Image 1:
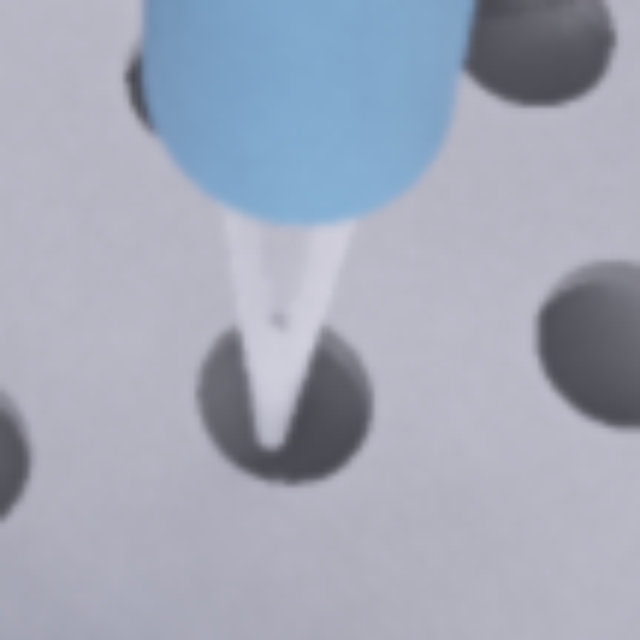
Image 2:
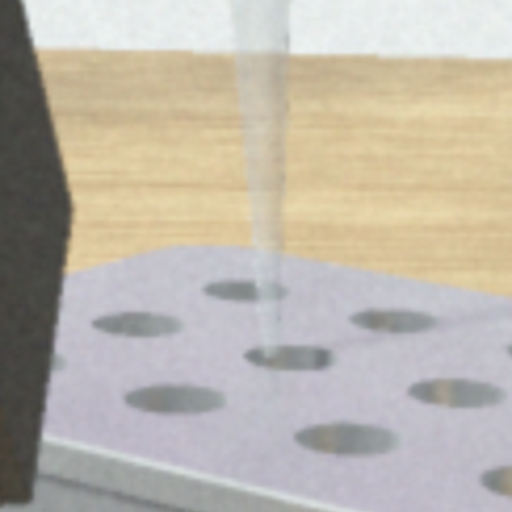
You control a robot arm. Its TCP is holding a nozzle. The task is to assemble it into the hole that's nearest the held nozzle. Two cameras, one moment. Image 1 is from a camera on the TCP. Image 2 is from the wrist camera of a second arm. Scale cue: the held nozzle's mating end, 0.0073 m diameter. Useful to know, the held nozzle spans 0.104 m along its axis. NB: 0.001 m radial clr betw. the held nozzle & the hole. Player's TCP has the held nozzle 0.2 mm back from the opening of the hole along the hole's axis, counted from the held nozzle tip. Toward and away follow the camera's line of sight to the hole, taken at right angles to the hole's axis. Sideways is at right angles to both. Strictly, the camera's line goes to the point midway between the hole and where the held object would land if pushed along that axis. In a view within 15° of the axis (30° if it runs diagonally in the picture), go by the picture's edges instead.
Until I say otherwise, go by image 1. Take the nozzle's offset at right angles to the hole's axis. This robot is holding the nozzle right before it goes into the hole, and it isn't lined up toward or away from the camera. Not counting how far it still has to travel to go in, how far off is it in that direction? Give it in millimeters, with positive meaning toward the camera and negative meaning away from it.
+2.2 mm

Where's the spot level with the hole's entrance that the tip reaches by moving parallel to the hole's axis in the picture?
[270, 435]

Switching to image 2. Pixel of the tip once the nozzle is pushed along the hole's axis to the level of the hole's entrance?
[271, 359]

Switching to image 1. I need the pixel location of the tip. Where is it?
[270, 434]

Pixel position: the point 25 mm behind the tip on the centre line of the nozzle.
[283, 277]

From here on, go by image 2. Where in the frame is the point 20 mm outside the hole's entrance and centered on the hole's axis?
[299, 151]

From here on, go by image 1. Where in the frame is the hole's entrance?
[285, 397]

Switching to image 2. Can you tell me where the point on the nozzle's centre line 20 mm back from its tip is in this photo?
[264, 149]

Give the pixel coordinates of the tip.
[271, 357]

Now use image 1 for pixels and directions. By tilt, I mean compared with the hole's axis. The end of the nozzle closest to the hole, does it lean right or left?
It leans right.

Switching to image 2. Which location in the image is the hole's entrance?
[292, 357]

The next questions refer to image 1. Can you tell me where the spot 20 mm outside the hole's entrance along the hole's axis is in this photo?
[325, 267]

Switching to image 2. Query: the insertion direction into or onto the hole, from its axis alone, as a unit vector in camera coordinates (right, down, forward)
[-0.05, 0.96, 0.28]

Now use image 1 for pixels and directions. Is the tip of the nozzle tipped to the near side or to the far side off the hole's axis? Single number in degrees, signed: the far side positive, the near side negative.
+2

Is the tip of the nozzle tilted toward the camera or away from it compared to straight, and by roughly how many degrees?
Away from the camera, 2°
